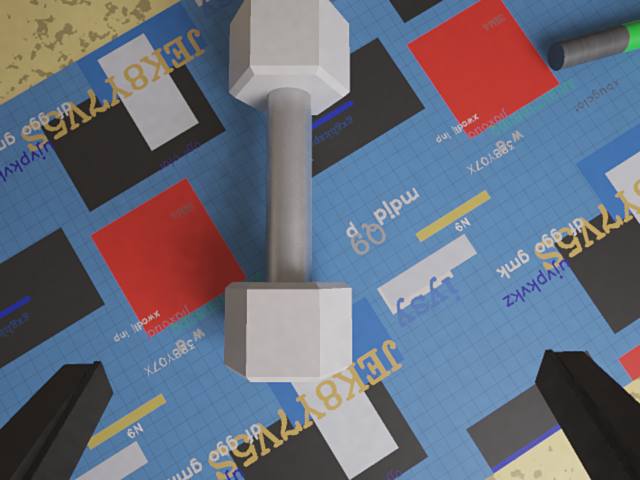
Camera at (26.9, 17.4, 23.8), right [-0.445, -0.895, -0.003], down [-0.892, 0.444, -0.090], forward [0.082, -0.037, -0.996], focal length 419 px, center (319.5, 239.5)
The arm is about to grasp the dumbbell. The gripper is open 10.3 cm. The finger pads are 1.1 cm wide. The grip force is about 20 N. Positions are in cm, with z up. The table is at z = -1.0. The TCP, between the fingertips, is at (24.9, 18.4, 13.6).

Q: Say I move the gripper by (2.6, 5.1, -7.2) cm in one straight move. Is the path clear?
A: Yes

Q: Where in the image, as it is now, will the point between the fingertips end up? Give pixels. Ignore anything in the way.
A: (183, 329)

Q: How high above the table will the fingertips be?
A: 7.4 cm

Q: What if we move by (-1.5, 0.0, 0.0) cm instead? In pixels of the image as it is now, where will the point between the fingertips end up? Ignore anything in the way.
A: (351, 427)

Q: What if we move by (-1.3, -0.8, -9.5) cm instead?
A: (350, 344)
